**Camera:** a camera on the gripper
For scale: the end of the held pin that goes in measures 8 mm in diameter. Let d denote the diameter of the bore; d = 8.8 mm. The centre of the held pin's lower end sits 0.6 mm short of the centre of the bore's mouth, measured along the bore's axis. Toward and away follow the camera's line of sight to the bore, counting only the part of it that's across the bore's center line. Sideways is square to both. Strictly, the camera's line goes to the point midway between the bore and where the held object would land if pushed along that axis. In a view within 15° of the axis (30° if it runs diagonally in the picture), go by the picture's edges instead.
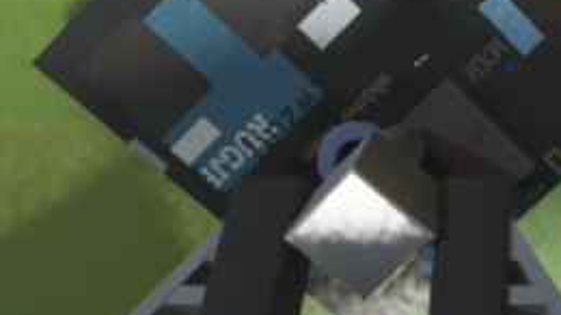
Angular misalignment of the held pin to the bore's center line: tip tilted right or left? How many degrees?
2° right
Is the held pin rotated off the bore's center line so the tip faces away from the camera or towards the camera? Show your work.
If it were straight, the held pin would be seen about 18° from end-on
It's seen about 23° from end-on
Its back end leans 23 - 18 = 5° away from the camera, so its tip points towards the camera
Answer: towards
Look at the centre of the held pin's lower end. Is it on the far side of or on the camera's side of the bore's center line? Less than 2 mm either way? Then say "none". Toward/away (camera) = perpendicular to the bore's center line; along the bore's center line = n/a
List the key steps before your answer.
Tip at (401, 145), bore at (359, 162)
Gap along the axis ≈ 0.6 mm
Pushed straight in, it lands at (401, 144)
Its miss has a component of 31.2 px towards the camera
Scale that way ≈ 5.35 px/mm
Offset = 31.2 / 5.35 = 5.8 mm
Answer: camera's side
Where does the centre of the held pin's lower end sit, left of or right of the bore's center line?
right
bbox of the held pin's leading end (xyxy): [378, 124, 423, 166]
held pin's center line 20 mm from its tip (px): (379, 193)
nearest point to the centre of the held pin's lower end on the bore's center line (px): (358, 163)
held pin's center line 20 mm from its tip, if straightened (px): (389, 184)
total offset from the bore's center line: 8.2 mm
